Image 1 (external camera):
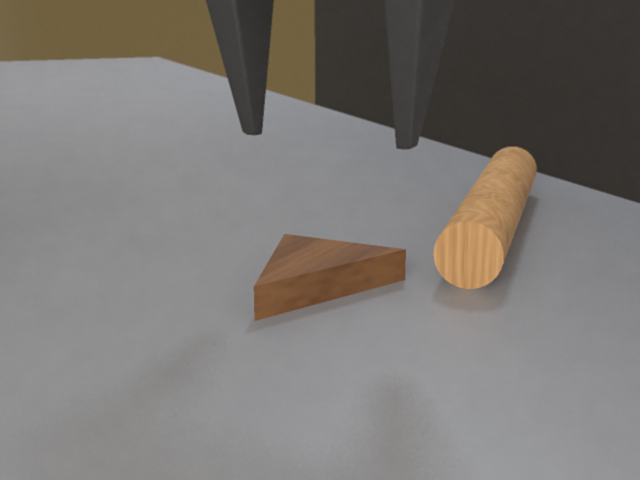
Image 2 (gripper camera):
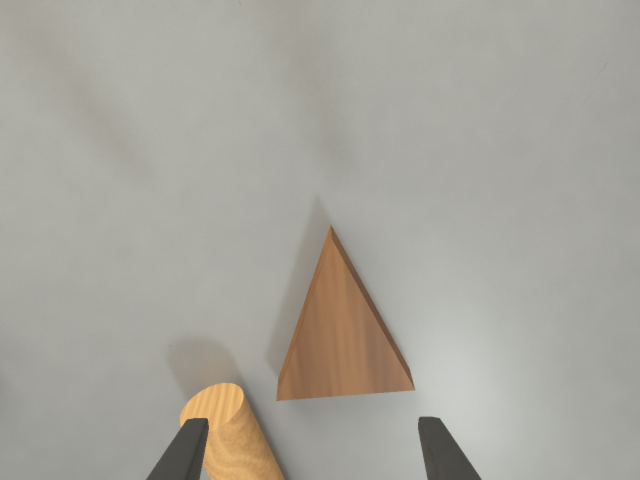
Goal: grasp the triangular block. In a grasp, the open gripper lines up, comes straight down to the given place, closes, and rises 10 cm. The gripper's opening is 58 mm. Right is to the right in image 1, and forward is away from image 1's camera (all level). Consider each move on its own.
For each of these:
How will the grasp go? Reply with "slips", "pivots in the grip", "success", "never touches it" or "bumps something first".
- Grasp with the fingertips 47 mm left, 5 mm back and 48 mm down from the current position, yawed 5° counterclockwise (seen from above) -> bumps something first
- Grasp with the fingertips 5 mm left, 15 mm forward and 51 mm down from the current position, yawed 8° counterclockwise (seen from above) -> success
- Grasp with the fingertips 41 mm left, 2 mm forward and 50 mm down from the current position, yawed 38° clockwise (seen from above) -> never touches it
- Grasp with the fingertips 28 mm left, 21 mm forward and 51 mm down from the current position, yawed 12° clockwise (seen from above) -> bumps something first
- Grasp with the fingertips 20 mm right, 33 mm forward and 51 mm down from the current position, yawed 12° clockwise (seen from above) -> bumps something first
